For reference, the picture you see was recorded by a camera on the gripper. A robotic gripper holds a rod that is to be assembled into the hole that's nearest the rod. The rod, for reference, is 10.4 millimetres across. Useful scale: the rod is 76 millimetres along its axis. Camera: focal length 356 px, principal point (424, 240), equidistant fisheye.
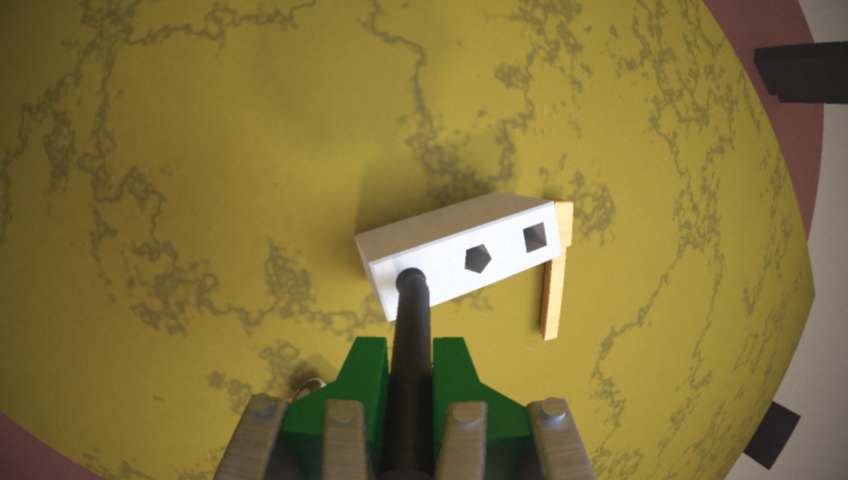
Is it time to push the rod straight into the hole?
Not yet. Tilt the rod's back end 16° right and 11° up in the image, pivoting on its tip. Move the rod 1 mm down in the image. Then guide it straight in.
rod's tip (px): (414, 282)
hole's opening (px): (411, 282)
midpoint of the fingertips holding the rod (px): (410, 371)
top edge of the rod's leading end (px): (414, 274)
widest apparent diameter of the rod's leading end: 20 px
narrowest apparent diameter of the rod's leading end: 17 px
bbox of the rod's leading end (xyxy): [404, 274, 424, 291]
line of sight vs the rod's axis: 30°
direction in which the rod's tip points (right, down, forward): [0.00, -0.38, 0.92]
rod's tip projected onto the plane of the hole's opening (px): (412, 280)
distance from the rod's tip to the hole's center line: 1 mm
